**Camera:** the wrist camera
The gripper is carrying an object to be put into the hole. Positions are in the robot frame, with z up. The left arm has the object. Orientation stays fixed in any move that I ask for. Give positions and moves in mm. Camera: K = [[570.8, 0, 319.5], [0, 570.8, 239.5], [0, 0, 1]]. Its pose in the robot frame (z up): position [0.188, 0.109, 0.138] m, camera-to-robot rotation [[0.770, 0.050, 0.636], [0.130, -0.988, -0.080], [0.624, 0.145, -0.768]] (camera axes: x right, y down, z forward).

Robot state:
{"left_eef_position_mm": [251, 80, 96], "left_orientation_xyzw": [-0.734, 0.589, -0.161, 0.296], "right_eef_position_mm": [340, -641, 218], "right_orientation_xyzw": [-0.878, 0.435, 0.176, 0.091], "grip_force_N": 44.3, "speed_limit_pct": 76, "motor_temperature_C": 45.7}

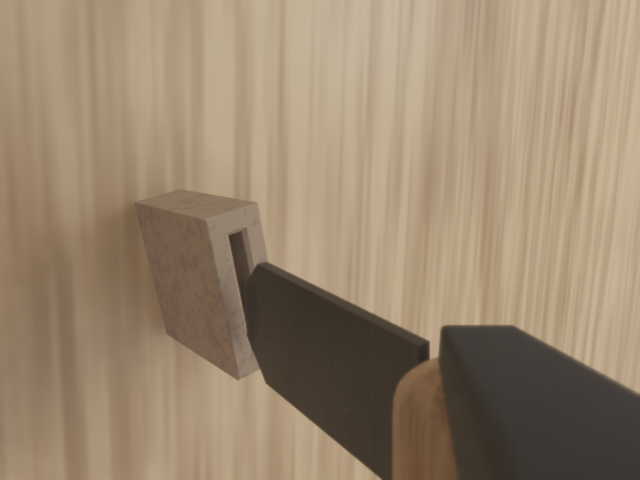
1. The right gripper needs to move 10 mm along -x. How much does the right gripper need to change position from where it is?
[-10, 0, 0]

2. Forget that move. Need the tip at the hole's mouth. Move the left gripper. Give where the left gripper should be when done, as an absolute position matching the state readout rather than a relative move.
[252, 83, 94]
